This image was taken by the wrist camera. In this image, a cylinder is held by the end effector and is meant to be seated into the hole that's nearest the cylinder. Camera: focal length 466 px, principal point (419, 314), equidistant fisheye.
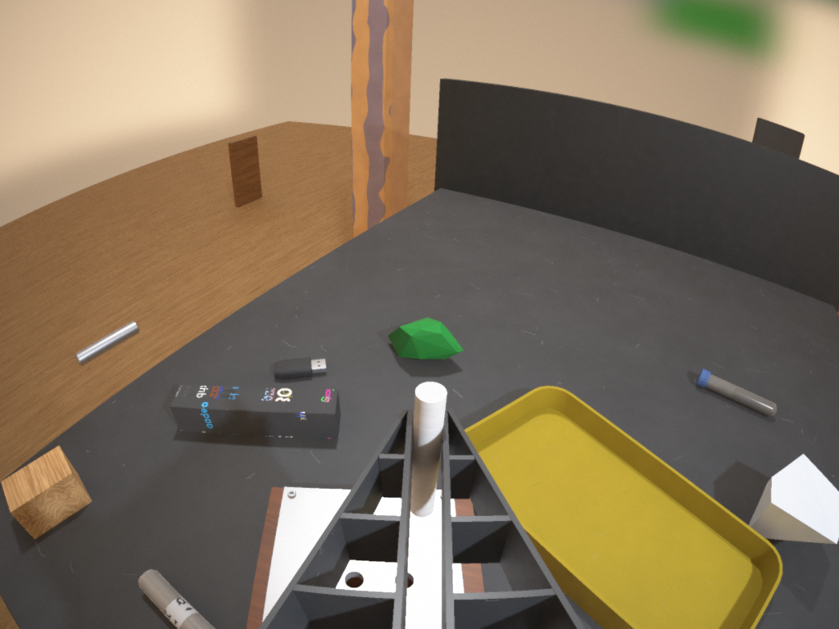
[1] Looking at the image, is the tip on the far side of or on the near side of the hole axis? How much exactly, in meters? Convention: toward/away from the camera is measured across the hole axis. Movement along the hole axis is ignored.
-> 0.0024 m to the near side
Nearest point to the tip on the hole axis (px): (406, 501)
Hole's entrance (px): (404, 580)
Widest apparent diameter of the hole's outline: 20 px
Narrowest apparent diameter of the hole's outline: 17 px
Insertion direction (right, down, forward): [-0.04, 0.83, 0.56]
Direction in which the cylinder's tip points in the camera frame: [-0.04, 0.84, 0.53]
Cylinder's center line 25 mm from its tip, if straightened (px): (424, 465)
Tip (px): (421, 507)

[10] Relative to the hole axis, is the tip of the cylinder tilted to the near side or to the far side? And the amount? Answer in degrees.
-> 1 deg to the near side

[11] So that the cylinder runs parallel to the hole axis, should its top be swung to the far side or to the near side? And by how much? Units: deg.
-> 1 deg to the near side

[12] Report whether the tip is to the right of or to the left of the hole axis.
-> Right
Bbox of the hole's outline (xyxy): [394, 571, 414, 588]
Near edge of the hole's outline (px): (403, 589)
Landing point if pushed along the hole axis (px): (415, 585)
